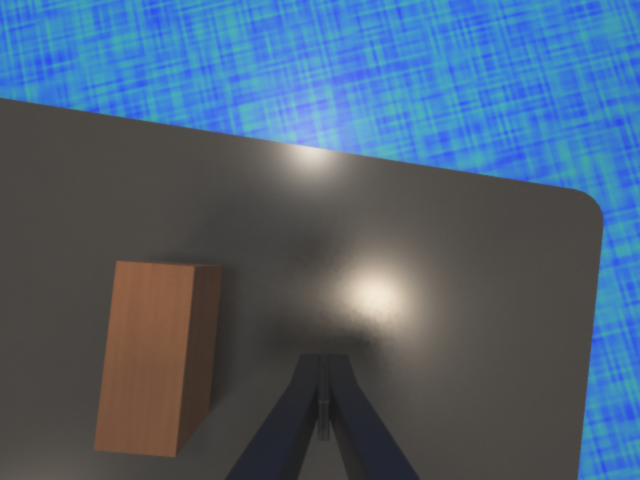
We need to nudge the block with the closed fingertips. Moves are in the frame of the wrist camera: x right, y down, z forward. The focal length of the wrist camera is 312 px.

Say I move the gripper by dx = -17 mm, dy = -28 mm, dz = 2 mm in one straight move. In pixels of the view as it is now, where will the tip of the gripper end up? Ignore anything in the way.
(283, 301)

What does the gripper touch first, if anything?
Nothing
